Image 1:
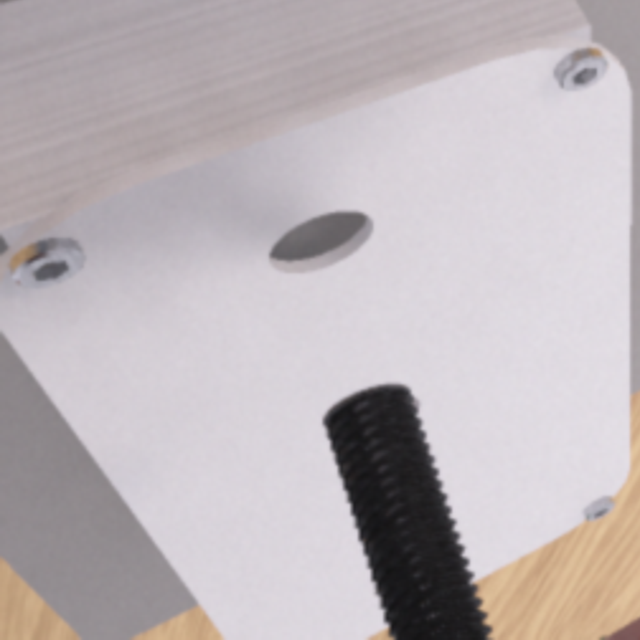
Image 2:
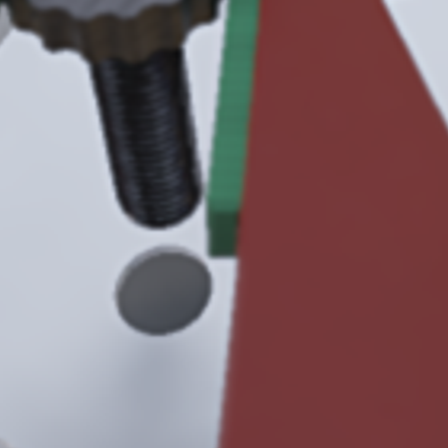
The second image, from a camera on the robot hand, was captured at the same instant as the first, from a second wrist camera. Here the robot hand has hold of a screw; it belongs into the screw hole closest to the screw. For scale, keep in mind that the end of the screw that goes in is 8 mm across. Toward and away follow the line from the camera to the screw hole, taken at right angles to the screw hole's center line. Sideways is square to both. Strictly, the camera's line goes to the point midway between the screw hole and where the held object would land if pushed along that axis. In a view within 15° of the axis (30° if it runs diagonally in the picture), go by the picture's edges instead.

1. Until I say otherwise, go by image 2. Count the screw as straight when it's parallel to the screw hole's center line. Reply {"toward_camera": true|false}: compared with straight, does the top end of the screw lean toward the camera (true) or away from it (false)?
{"toward_camera": true}
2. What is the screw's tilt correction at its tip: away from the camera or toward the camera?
The tip needs 2° toward the camera.
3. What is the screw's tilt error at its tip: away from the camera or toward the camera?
The tip is off by 2° away from the camera.
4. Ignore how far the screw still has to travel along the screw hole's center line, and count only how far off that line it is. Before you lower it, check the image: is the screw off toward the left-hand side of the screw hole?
No
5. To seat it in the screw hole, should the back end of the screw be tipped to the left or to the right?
left
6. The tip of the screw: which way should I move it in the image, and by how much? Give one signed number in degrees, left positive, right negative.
-5°
